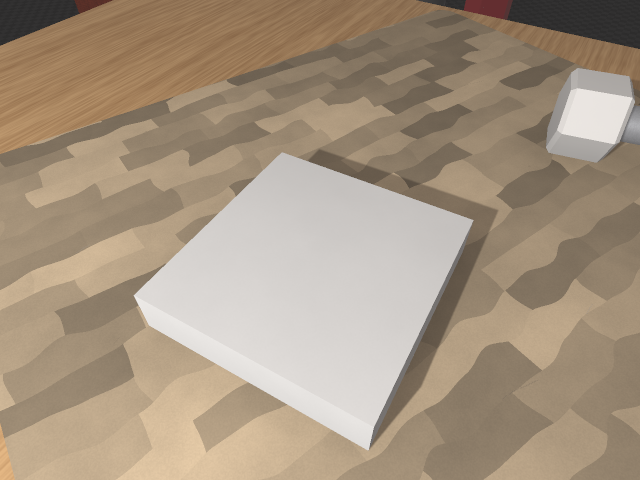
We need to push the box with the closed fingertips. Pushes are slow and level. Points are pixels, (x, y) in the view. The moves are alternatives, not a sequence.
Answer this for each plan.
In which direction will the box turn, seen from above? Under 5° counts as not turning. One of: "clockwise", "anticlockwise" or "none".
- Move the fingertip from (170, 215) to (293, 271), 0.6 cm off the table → none
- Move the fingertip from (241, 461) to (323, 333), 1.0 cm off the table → anticlockwise
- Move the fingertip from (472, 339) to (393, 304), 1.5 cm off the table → none
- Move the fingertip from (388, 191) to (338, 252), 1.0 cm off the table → none
